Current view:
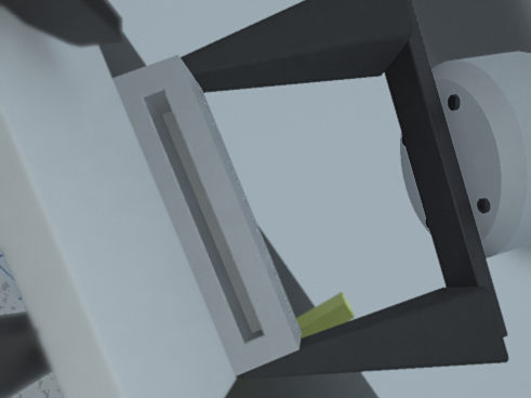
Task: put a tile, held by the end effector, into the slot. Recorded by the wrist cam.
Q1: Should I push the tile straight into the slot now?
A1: Yes. It's lined up and straight, so slide it straight in.

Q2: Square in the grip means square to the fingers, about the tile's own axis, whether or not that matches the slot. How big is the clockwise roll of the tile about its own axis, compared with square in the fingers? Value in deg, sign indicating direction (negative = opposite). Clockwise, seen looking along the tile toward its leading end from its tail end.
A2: -21.6
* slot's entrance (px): (203, 217)
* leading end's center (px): (147, 201)
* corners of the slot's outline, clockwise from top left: (142, 97), (162, 89), (263, 335), (244, 343)
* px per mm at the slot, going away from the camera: 3.9
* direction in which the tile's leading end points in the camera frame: [-0.07, 0.00, 1.00]
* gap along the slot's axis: 36.8 mm
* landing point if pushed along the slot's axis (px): (204, 218)
